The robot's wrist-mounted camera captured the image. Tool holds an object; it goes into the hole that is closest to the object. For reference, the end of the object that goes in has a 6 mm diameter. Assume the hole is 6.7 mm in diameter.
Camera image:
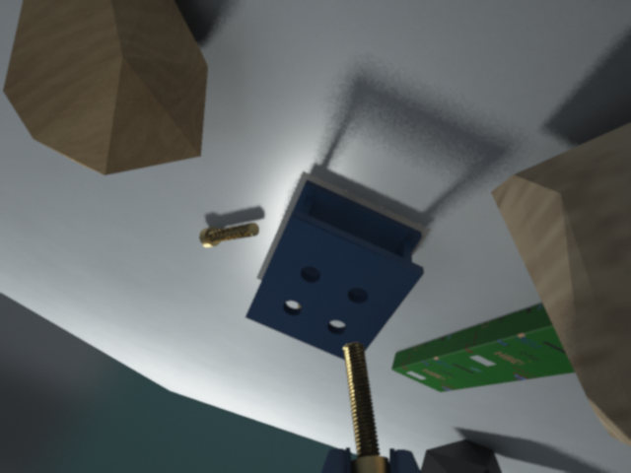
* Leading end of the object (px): [353, 346]
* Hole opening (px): [357, 295]
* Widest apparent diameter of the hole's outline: 21 px
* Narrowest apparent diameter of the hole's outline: 15 px
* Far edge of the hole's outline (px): [356, 303]
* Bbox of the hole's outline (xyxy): [347, 287, 368, 303]
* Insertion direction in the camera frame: [0.18, -0.55, 0.82]
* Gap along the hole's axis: 22.3 mm
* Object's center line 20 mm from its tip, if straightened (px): [345, 407]
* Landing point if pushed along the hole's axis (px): [360, 295]
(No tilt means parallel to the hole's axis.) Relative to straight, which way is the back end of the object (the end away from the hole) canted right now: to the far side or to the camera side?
Far side
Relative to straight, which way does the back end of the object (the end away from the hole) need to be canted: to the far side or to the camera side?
Camera side
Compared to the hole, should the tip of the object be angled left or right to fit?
Right.
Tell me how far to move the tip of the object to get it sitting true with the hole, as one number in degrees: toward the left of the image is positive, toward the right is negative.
-14°
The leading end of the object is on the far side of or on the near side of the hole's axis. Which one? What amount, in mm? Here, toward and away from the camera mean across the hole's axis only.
0.1 mm to the near side
